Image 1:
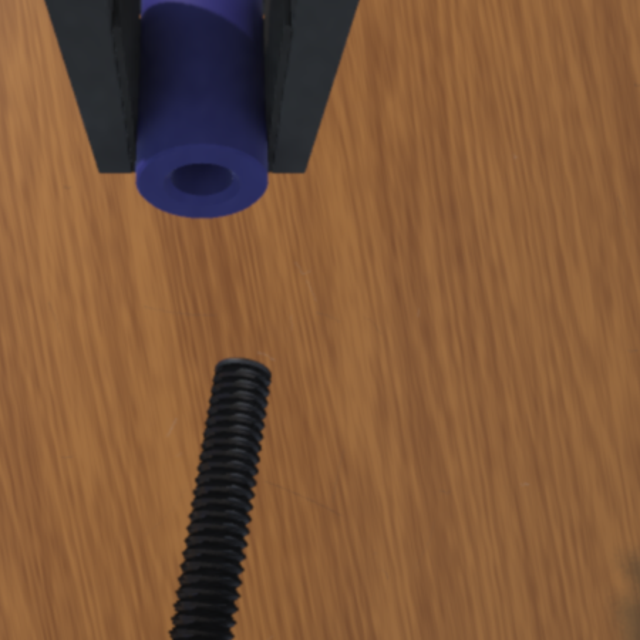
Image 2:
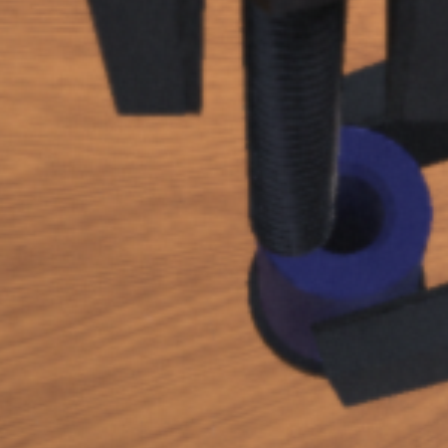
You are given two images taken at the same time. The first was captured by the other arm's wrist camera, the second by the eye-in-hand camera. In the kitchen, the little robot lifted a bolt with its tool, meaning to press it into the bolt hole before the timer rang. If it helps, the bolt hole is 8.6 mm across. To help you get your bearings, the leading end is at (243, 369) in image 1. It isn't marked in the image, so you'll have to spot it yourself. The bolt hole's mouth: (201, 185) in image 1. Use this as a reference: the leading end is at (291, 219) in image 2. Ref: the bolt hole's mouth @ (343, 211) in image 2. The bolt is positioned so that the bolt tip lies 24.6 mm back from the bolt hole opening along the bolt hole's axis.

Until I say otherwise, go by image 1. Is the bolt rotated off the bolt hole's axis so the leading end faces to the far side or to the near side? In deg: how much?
3° to the far side
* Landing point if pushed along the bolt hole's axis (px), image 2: (291, 281)

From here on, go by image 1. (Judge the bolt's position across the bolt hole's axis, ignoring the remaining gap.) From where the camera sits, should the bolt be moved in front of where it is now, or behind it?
in front

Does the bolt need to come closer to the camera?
Yes.
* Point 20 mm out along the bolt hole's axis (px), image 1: (201, 315)
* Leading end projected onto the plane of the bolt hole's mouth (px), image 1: (240, 212)
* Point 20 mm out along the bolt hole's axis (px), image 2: (348, 155)
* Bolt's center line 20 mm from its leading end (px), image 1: (220, 512)
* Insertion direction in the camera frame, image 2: [-0.02, 0.17, 0.99]
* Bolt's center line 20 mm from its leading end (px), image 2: (292, 116)
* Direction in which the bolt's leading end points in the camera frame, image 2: [-0.02, 0.33, 0.94]

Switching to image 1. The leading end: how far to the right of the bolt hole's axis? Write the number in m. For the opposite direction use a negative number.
0.005

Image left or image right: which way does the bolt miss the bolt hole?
Image right
